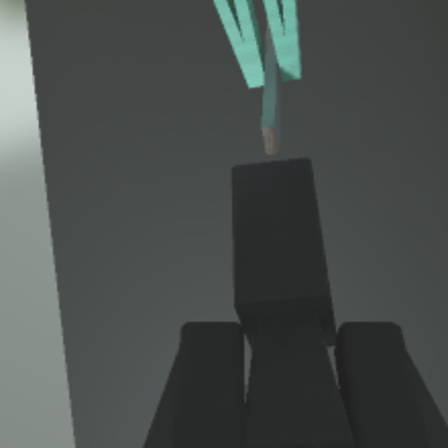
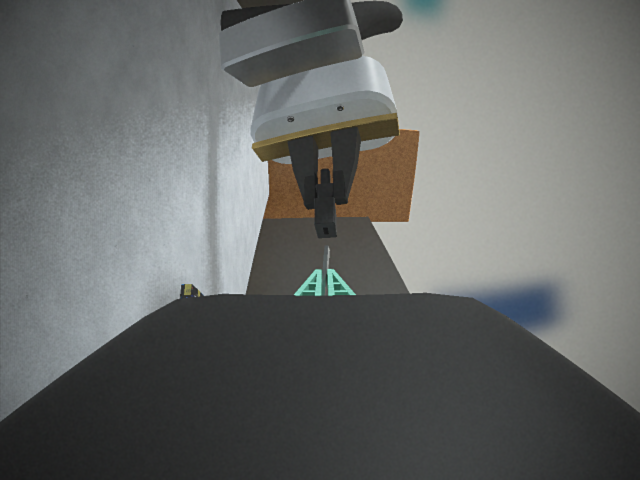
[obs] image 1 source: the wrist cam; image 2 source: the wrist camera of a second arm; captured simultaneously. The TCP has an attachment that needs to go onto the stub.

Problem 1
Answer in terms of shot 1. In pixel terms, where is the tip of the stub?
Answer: (270, 141)
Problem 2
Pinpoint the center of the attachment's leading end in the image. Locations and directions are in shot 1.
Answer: (276, 190)
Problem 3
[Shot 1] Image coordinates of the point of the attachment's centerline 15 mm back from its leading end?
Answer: (286, 300)
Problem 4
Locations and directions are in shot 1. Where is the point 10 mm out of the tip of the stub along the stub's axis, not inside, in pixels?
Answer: (268, 195)
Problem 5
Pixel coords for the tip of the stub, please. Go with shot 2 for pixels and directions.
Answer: (327, 247)
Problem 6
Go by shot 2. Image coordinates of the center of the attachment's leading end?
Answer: (325, 231)
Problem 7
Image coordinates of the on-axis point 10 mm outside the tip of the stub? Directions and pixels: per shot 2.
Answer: (328, 231)
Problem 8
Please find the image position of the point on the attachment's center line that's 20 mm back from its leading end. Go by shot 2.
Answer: (325, 202)
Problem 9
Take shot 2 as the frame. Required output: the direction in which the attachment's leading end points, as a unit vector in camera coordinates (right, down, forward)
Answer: [0.00, 0.86, -0.51]
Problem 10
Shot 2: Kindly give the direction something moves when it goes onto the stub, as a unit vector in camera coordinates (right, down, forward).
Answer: [-0.08, 0.91, -0.41]
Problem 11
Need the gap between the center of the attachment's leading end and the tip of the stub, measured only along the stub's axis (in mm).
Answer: 9.9
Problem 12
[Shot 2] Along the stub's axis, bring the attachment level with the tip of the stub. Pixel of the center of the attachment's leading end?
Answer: (324, 247)
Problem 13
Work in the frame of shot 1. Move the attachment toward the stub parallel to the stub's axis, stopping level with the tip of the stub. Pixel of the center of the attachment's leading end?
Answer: (277, 136)
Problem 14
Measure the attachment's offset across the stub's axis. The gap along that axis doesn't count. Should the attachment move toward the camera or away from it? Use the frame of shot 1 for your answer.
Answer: away
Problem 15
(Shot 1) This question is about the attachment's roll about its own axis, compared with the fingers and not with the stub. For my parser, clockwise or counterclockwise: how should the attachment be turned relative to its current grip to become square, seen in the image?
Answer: clockwise
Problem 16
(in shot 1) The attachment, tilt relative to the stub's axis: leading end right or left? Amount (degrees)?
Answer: 6 degrees left
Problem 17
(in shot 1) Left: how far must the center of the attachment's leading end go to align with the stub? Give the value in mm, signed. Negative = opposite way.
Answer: +1.1
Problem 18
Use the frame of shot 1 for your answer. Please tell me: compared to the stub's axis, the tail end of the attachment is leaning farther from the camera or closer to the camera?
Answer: farther
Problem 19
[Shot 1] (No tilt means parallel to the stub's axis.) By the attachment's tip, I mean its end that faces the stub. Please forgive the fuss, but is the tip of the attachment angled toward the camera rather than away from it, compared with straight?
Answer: Yes
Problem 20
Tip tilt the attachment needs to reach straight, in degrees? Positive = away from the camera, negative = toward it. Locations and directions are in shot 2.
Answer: +6°
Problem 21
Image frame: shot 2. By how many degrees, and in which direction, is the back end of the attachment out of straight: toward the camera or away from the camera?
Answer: 6°, away from the camera
